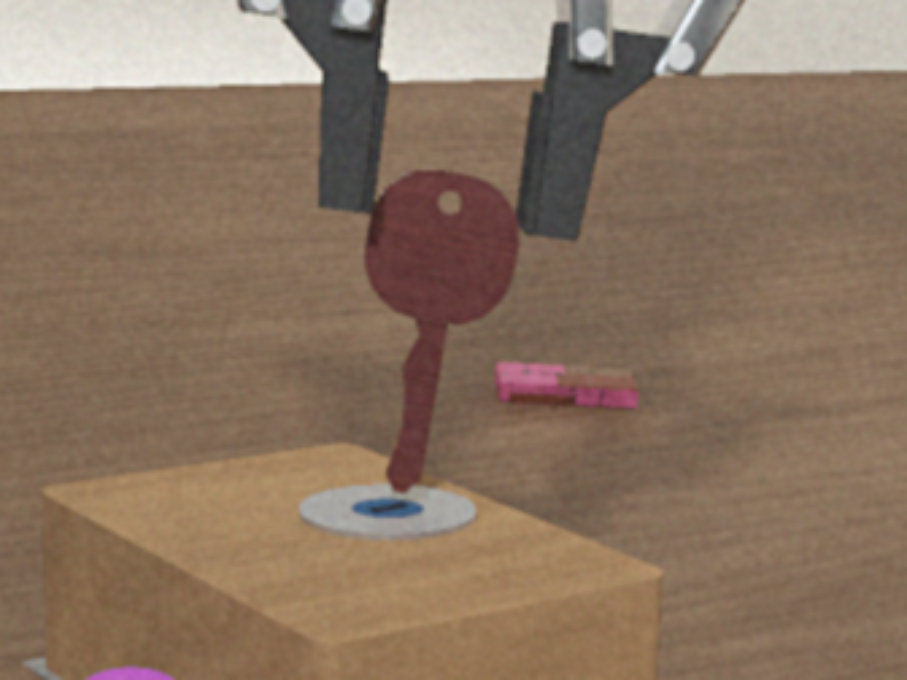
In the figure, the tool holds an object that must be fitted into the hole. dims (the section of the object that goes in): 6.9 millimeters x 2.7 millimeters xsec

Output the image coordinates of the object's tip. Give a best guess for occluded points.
(398, 491)
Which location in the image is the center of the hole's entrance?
(387, 508)
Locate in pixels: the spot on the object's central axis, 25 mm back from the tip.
(423, 354)
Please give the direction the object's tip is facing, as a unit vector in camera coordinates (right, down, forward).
[-0.18, 0.97, 0.14]
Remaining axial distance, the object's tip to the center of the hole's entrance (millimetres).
3 mm
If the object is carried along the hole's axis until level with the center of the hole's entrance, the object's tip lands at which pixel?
(398, 506)
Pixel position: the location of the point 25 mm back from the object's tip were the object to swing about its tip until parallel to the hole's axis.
(401, 354)
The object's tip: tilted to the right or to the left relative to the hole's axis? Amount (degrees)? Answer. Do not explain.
Left, 9°
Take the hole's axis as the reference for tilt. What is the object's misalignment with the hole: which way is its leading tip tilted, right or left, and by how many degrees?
Left, 9 degrees
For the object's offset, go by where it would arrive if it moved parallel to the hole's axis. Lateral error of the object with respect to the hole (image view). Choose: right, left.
Right
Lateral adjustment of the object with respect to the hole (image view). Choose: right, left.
Left
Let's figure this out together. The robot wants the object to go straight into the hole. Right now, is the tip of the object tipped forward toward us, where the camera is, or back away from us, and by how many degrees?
Forward toward us, 6 degrees.
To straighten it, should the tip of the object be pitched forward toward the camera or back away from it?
The tip should be pitched back away from the camera.
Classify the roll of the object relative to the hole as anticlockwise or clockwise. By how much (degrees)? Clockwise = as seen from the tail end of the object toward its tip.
Can't tell exactly from this view: somewhere between 42° clockwise and 9° clockwise. I'd look again from closer, or from another side.
